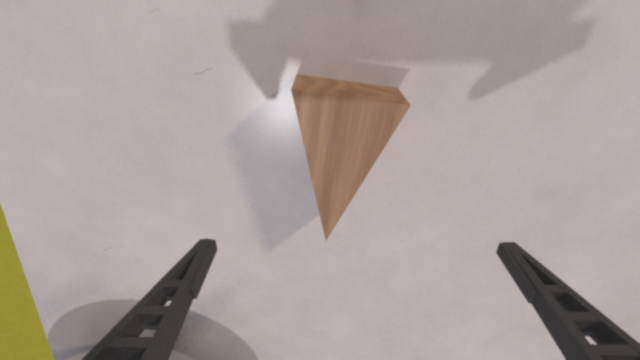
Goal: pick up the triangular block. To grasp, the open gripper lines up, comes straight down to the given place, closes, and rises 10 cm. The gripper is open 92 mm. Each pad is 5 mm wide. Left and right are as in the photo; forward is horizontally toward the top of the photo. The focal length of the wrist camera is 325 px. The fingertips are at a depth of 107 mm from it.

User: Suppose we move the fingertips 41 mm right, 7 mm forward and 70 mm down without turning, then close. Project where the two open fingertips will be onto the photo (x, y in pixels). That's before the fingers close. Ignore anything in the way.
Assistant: [335, 141] and [519, 142]

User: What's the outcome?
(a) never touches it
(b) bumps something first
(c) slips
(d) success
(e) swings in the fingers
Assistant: b
